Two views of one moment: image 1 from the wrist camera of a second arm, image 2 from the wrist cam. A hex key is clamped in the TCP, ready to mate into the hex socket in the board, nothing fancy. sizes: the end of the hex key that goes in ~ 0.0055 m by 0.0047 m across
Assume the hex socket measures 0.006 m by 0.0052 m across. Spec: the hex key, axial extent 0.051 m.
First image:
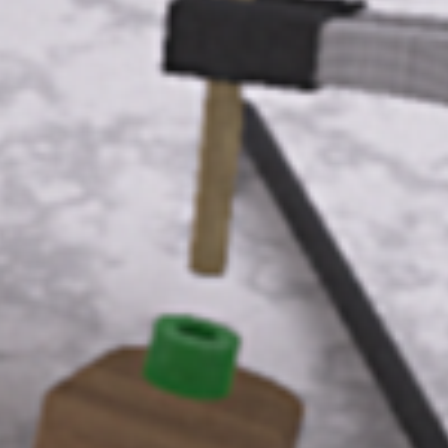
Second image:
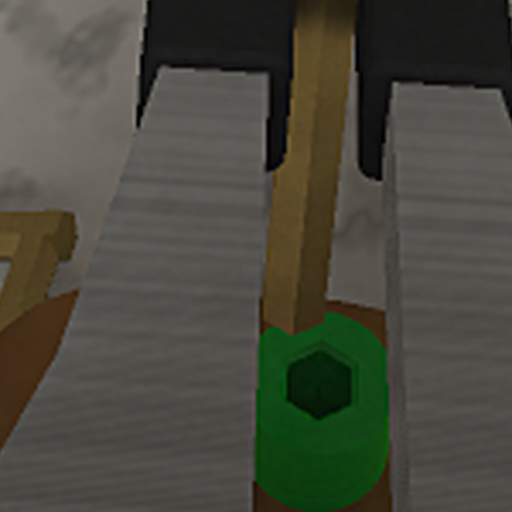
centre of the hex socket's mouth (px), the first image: (198, 330)
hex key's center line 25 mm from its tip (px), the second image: (318, 50)
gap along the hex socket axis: 8.7 mm
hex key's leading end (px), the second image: (292, 309)
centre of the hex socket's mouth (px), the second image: (319, 380)

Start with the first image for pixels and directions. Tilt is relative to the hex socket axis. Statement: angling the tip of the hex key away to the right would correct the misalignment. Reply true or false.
false

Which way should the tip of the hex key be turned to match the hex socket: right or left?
Left
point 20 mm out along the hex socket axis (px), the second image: (331, 215)
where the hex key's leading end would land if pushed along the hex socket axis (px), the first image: (191, 335)
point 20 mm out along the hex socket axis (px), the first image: (231, 189)
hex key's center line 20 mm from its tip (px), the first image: (220, 124)
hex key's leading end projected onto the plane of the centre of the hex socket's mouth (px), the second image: (288, 379)
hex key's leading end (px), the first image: (206, 273)

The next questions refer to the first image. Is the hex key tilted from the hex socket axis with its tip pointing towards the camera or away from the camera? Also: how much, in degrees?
towards, 4°

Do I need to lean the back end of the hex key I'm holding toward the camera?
Yes.

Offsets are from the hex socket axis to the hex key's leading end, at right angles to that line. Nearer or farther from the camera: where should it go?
farther

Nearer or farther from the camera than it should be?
nearer

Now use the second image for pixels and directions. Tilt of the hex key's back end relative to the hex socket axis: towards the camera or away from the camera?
away

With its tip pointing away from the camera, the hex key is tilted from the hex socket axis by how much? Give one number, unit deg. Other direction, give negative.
-8
